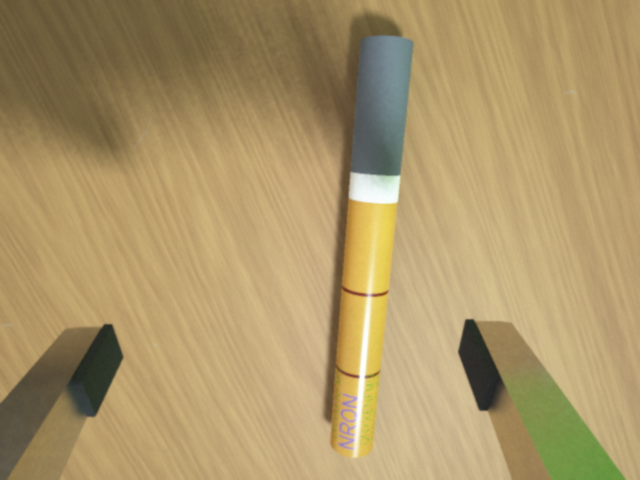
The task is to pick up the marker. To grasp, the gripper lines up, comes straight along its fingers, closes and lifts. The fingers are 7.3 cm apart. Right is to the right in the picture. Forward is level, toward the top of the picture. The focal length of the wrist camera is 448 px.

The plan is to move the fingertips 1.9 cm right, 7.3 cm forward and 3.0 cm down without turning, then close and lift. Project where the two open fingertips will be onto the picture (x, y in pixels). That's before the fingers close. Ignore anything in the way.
(221, 8) and (520, 5)

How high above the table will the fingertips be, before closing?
3.6 cm

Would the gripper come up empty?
Yes.

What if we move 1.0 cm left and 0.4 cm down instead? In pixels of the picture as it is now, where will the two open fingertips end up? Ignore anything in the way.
(80, 333) and (410, 328)

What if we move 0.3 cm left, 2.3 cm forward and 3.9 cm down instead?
(159, 205) and (414, 202)

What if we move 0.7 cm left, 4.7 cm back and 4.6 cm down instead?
(171, 411) and (388, 408)

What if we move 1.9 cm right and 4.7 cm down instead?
(243, 275) and (473, 272)

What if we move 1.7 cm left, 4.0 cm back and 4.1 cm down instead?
(133, 398) and (359, 395)
